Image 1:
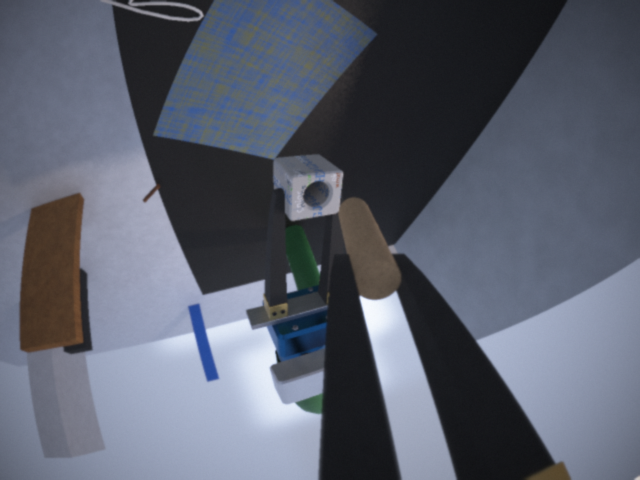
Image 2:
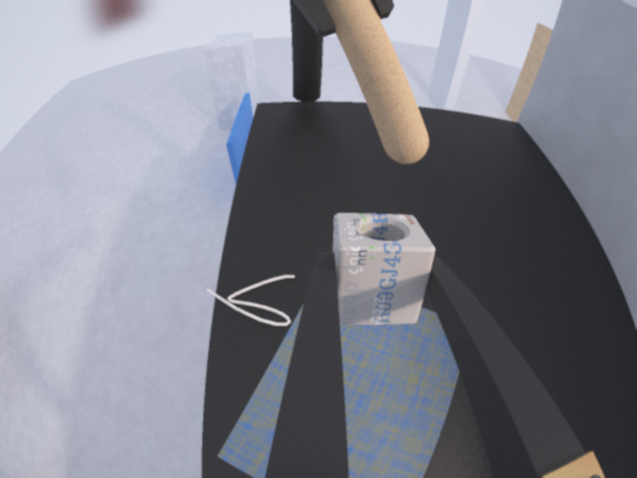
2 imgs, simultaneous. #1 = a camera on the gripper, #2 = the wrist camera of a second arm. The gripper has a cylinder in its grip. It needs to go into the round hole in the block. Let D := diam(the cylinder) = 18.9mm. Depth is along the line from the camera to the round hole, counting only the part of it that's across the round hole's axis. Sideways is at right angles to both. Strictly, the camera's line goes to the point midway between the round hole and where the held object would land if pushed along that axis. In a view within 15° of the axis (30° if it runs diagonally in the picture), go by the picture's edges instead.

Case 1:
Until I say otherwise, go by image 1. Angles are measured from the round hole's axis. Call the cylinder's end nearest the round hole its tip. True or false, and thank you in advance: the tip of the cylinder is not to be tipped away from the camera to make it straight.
True
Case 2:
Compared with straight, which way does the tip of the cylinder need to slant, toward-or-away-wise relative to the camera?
Toward the camera
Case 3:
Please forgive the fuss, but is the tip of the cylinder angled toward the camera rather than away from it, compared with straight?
No
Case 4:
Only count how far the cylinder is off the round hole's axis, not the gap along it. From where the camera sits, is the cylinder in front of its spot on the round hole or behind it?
behind
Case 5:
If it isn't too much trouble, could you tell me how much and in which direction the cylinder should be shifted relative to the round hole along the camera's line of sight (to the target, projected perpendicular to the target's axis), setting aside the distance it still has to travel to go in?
6 mm toward the camera
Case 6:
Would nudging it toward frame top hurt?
Yes
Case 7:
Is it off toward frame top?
Yes
